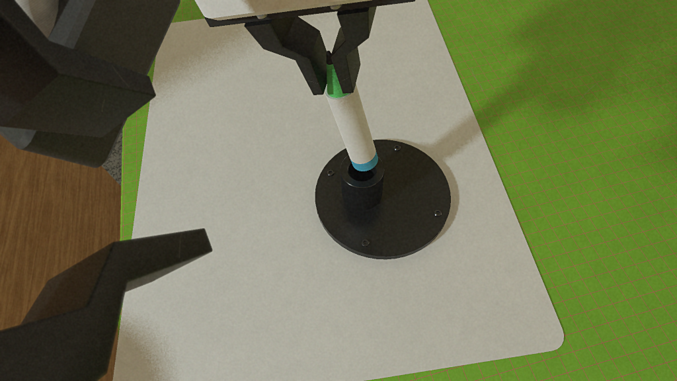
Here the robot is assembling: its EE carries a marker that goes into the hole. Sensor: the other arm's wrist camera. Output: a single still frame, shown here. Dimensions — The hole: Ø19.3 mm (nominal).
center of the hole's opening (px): (362, 168)
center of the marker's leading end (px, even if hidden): (365, 161)
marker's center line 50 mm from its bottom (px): (347, 109)
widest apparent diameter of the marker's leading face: 23 px
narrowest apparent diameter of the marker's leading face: 18 px
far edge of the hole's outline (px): (362, 157)
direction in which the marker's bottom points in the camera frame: [0.26, 0.55, 0.79]
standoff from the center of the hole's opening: 9.6 mm
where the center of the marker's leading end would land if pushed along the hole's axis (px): (365, 169)
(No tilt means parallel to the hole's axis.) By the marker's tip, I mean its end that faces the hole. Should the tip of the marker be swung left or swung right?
It should be swung left.
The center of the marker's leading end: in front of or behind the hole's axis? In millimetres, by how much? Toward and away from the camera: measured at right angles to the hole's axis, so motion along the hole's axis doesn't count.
in front, 0.5 mm
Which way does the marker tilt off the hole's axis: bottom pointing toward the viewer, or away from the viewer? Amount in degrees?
toward, 4°
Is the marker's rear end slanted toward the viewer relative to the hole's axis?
no
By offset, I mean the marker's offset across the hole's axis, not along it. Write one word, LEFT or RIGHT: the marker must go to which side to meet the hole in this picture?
LEFT
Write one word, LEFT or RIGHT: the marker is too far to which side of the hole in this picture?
RIGHT
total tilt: 13°
